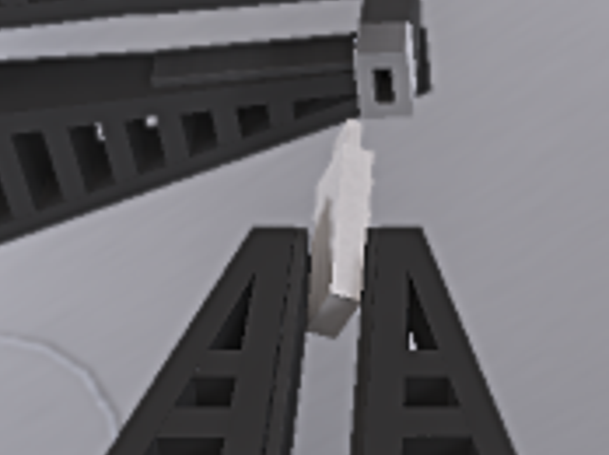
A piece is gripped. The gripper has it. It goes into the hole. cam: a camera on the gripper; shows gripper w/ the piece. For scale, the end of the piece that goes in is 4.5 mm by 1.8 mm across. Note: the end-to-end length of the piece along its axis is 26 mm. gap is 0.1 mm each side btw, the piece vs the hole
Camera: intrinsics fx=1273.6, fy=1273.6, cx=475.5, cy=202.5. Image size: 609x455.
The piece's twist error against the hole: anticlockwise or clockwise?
The twist error is clockwise.
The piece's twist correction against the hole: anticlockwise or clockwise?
The twist correction is anticlockwise.
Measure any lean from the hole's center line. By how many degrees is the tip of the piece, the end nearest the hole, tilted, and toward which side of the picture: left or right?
3° to the left
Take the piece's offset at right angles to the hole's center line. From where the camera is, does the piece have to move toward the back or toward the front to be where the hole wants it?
front
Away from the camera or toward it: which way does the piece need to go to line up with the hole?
toward
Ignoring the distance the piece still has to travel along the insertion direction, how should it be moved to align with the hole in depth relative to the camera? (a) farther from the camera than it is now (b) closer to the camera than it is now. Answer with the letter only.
b
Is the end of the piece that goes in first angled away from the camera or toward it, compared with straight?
toward
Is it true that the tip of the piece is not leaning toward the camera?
No
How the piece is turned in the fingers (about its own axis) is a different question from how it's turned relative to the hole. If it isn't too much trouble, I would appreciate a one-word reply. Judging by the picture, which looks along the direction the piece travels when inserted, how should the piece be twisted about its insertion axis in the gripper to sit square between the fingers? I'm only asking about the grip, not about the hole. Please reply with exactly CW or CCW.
CCW
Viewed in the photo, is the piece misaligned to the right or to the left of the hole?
Left
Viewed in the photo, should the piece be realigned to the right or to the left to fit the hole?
Right
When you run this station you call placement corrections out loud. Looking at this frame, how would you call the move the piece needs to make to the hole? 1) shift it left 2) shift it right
2
